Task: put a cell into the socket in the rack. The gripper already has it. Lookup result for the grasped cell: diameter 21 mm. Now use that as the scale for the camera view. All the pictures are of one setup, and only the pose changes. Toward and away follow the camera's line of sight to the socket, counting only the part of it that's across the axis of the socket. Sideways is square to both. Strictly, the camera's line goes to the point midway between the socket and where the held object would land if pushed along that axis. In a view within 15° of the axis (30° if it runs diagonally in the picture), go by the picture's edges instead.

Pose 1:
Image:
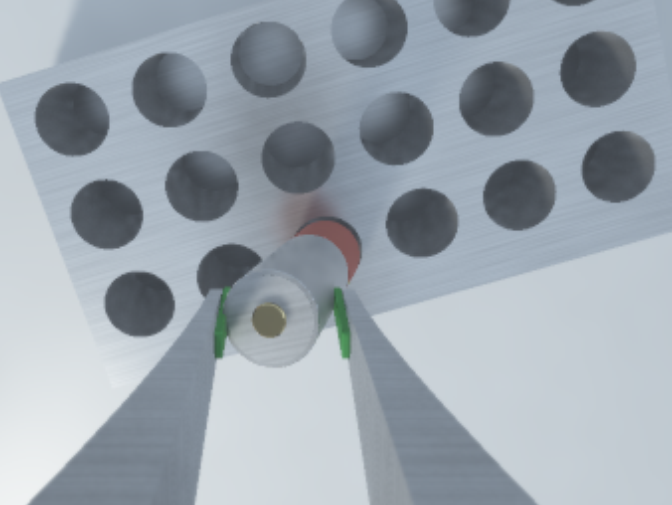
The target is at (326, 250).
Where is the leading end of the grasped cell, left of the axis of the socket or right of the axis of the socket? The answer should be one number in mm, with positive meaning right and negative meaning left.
-0.3
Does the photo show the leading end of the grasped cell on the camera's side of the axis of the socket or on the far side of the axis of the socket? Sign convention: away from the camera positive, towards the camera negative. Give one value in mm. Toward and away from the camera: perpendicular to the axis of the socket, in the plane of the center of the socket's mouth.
0.1
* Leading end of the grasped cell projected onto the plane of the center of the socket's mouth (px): (325, 251)

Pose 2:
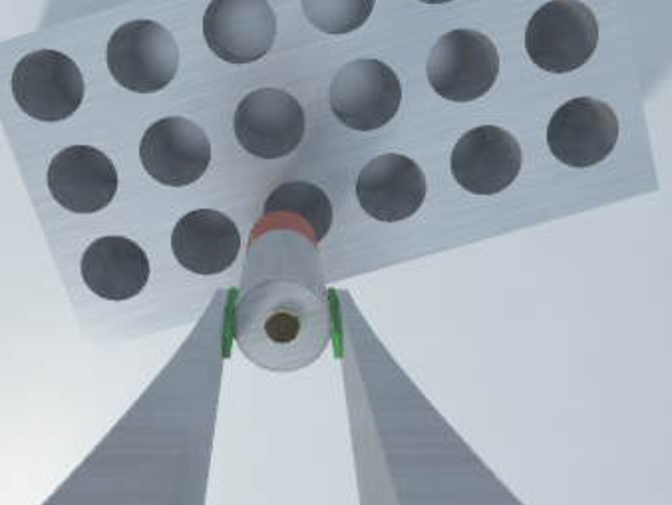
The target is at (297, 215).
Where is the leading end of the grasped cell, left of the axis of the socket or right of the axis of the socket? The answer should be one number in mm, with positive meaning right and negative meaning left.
-5.2
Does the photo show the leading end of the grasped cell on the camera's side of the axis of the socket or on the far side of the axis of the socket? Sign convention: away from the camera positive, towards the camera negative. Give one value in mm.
6.7
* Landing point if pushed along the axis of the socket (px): (282, 236)

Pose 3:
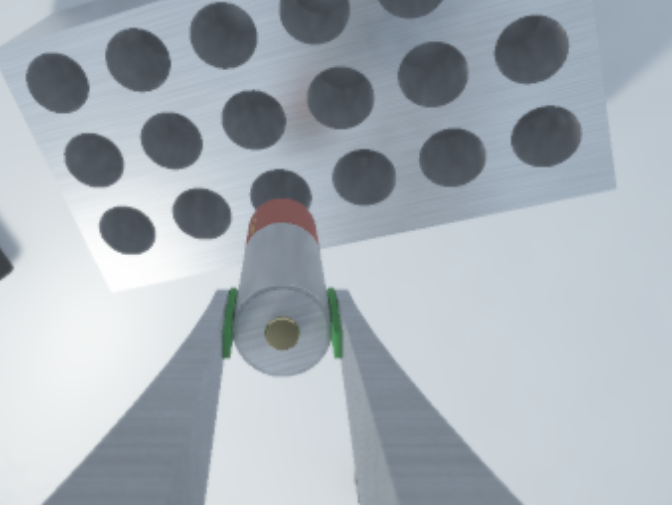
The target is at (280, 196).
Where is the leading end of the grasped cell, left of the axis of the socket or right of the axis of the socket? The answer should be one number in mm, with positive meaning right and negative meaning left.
2.9
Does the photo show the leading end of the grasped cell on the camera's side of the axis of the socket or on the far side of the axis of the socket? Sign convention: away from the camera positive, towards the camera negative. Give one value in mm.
-8.8
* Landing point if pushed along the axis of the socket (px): (293, 177)

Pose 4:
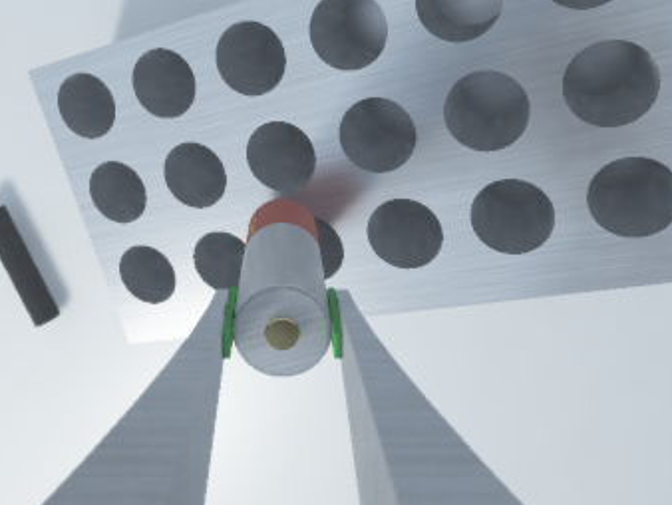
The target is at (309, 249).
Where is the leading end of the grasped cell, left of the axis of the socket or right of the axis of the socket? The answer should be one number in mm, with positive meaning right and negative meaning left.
-7.6
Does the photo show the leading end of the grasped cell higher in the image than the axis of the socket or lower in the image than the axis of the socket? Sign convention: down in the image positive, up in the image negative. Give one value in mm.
-6.5
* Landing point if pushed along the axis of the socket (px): (286, 226)

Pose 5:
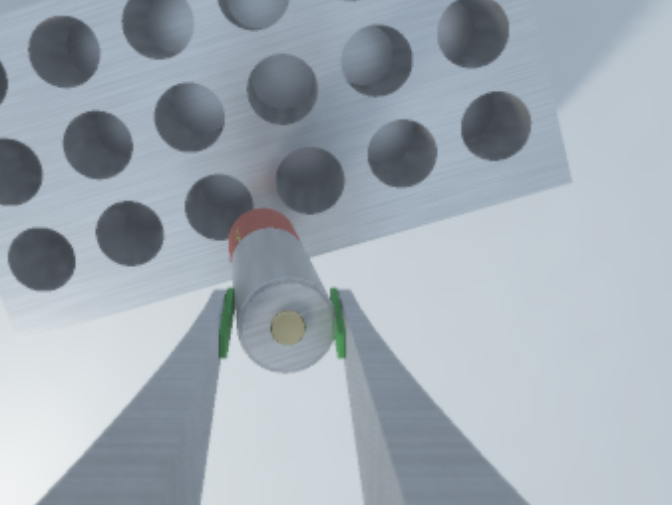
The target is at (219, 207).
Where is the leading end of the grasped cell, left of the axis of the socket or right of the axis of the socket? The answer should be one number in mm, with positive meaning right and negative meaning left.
15.5
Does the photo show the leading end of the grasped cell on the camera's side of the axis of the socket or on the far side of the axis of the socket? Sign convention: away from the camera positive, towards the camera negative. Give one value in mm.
4.0
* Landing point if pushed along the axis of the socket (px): (263, 228)

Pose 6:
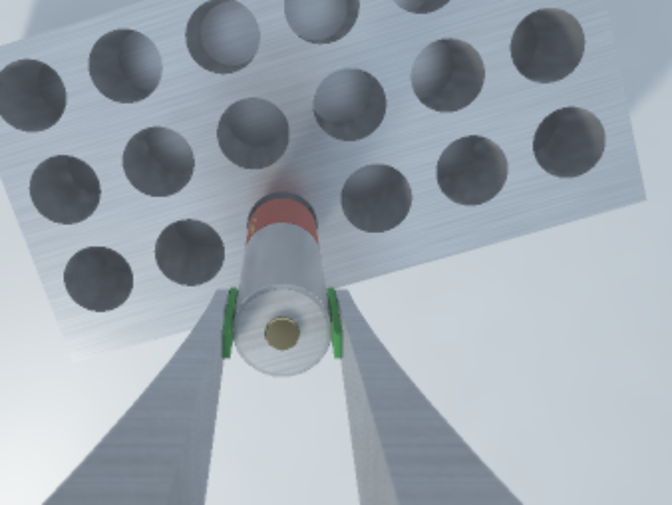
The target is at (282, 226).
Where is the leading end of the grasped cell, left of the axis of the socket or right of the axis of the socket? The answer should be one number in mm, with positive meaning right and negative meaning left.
0.0
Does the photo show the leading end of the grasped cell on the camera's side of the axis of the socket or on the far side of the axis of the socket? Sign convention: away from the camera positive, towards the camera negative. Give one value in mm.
0.0
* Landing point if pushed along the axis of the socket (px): (282, 226)

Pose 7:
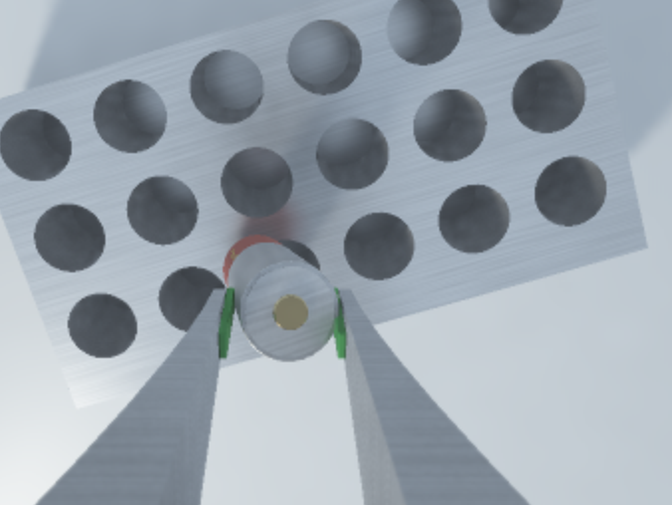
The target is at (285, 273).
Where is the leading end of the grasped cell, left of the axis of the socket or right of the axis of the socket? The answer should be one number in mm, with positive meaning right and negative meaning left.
-9.0
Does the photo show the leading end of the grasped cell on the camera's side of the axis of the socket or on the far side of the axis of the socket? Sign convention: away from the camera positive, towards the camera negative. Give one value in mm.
-3.0
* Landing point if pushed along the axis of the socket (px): (257, 263)

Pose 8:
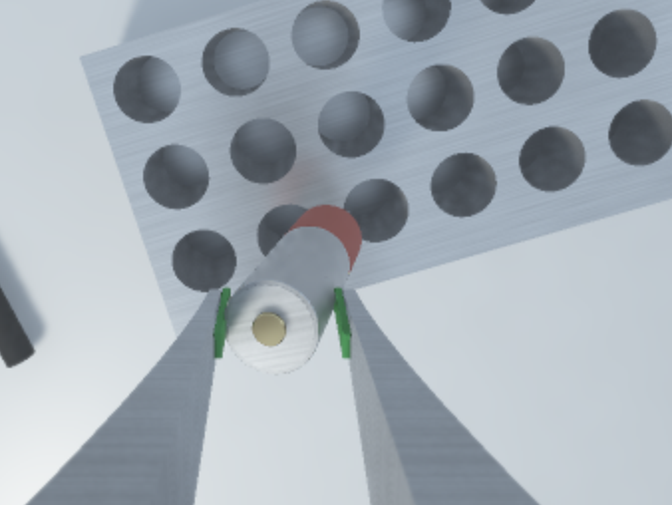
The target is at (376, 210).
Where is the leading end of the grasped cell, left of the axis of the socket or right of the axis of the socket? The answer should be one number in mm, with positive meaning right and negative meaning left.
-17.7
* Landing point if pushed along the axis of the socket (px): (323, 218)
